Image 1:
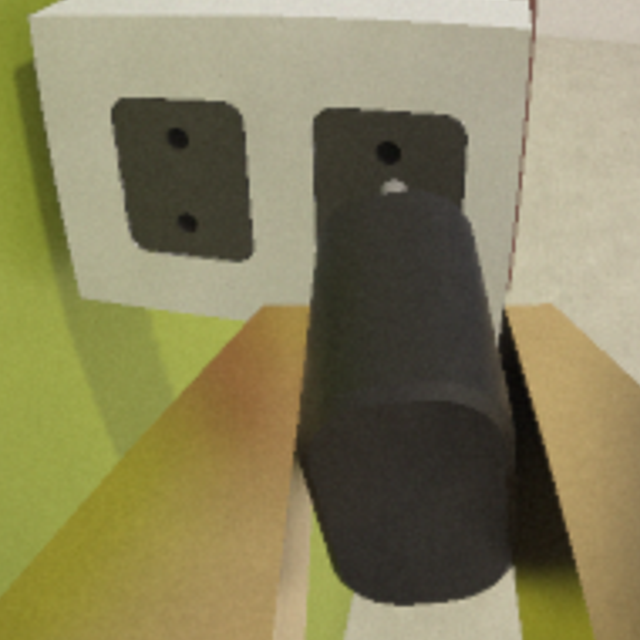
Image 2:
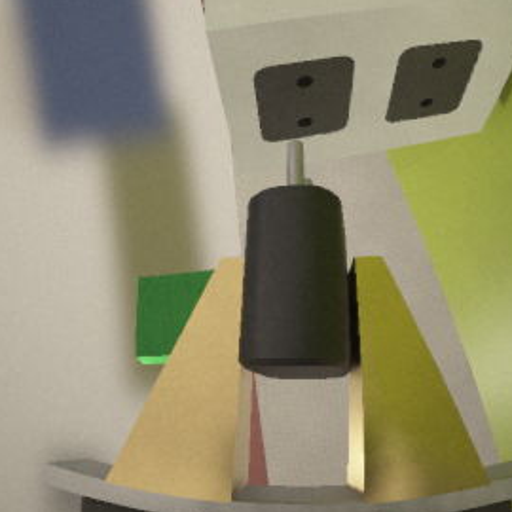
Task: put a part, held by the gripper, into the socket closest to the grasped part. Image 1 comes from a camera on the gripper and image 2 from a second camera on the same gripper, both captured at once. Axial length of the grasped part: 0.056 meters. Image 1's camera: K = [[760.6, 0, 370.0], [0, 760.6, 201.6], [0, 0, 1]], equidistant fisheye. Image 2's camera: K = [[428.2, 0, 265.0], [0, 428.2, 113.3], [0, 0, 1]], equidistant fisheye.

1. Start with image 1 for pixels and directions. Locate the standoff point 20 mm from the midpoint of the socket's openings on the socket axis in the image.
(369, 253)
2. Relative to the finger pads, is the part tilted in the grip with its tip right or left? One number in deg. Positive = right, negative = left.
0
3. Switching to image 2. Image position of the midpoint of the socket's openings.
(305, 103)
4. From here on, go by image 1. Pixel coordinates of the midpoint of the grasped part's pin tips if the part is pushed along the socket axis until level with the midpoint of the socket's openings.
(414, 190)
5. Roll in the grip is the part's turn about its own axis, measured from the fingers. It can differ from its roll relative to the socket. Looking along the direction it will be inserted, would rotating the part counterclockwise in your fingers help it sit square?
No
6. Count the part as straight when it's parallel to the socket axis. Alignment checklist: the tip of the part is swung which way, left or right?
left
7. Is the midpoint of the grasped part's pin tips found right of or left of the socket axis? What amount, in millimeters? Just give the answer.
right, 4.3 mm
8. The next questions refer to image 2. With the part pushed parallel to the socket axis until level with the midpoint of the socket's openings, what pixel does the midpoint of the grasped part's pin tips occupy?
(289, 110)
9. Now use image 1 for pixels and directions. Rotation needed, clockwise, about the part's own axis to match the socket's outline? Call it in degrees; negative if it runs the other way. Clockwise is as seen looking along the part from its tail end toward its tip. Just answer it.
8
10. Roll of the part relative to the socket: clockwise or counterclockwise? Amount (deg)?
counterclockwise, 8 deg
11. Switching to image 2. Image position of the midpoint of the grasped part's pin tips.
(300, 163)
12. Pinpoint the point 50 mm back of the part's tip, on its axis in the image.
(300, 346)
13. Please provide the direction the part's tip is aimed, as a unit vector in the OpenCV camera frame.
[0.04, -0.77, 0.64]
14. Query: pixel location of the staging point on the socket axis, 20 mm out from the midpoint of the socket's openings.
(319, 159)
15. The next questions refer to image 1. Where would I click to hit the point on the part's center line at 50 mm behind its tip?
(414, 476)
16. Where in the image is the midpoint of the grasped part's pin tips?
(400, 241)
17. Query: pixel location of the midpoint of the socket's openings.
(387, 199)
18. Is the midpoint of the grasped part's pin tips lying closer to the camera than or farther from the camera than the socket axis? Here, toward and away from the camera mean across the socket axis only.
closer
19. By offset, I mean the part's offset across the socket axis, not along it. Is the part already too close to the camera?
Yes
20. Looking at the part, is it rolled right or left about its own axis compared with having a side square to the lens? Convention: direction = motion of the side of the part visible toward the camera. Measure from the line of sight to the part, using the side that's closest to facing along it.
left
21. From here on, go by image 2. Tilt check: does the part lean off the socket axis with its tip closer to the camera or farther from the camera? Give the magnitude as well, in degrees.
farther, 3 deg
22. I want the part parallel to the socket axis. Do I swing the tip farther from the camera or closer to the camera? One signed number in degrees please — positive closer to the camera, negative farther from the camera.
3
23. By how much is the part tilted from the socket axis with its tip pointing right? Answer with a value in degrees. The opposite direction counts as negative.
10
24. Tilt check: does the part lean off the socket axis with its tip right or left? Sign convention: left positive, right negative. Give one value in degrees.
-10
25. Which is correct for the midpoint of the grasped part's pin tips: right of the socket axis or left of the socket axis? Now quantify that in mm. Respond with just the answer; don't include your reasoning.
left, 5.3 mm
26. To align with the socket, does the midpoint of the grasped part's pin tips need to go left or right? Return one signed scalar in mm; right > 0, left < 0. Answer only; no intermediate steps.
5.3
